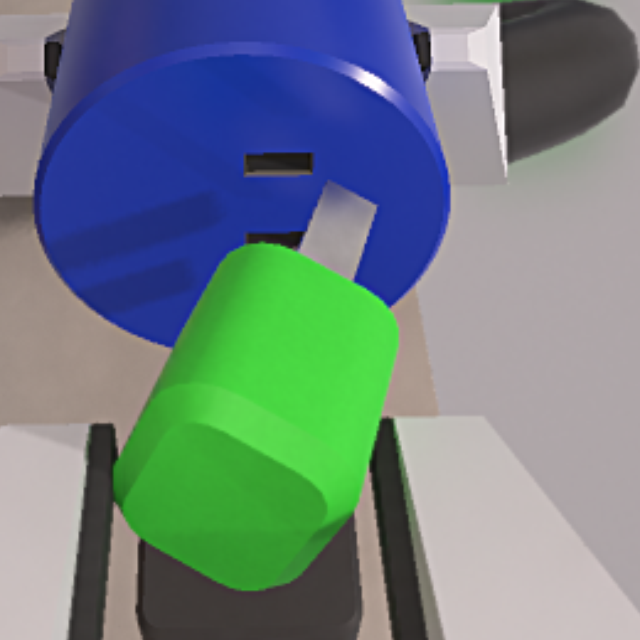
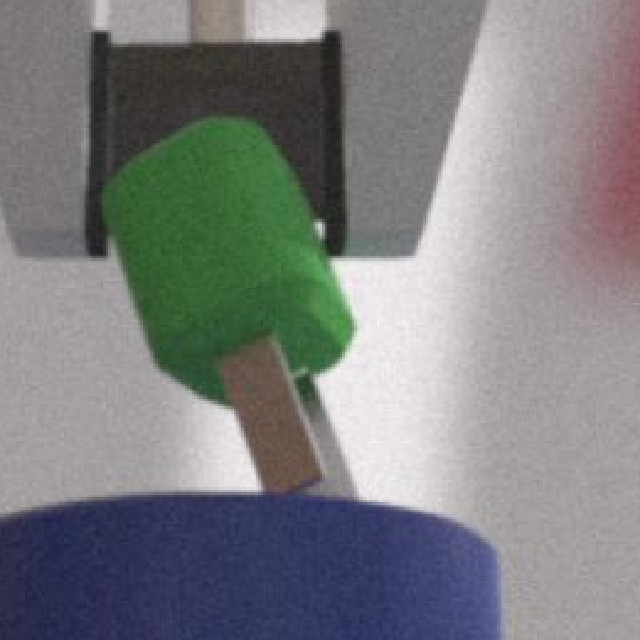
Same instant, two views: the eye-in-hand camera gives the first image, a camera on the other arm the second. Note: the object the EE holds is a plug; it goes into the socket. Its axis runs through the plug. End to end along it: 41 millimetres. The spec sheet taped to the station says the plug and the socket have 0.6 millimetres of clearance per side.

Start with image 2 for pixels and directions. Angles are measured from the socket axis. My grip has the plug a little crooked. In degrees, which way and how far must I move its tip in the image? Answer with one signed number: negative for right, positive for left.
18°
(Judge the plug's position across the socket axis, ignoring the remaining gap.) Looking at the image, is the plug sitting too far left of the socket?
No
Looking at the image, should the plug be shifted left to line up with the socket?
Yes
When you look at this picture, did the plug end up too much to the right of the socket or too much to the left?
right
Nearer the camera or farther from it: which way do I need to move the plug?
Nearer the camera.
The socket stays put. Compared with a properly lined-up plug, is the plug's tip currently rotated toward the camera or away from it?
The tip is rotated 4° toward the camera.
